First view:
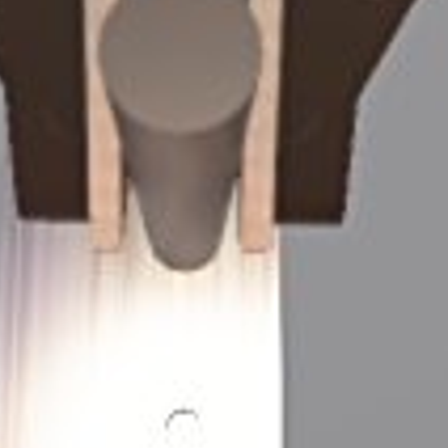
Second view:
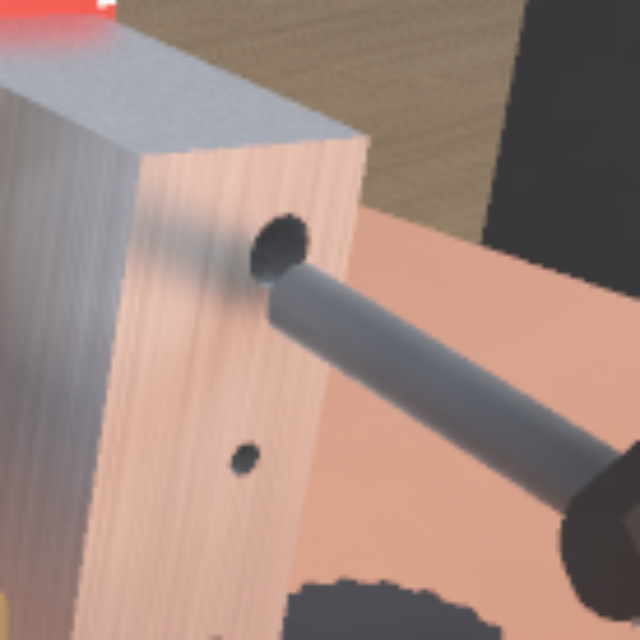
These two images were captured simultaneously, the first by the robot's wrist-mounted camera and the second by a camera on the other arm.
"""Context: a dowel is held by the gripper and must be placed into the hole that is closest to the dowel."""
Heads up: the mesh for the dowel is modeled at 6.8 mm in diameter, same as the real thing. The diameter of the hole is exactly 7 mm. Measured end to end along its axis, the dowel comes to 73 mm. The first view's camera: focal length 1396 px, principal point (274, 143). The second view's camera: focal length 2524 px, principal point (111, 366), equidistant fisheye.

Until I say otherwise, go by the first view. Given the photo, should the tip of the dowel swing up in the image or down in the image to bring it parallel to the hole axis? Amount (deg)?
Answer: Down, 3°
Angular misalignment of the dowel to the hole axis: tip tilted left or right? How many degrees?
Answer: 0°
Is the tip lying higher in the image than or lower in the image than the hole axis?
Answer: Lower
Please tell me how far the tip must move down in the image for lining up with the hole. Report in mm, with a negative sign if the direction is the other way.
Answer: -3.4
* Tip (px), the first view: (185, 236)
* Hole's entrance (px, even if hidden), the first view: (187, 206)
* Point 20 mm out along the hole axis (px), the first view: (185, 162)
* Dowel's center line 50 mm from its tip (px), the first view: (183, 145)
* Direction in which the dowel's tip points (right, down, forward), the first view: [-0.06, 0.17, 0.98]
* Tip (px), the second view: (295, 298)
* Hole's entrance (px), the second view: (279, 250)
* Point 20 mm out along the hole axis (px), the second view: (432, 330)
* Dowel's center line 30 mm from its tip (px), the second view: (530, 445)
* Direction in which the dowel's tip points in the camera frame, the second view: [-0.59, -0.42, 0.69]
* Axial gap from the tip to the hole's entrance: 3.1 mm
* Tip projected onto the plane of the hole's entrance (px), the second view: (273, 286)
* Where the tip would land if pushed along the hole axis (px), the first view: (185, 241)
